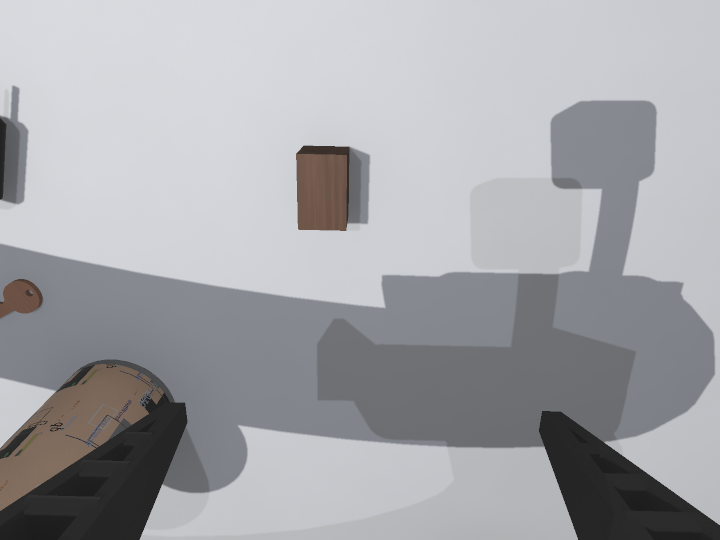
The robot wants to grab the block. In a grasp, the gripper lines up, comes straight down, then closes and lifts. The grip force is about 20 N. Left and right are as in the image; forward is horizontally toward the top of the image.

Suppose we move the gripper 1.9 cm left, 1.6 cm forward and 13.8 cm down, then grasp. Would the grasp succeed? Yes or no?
Yes
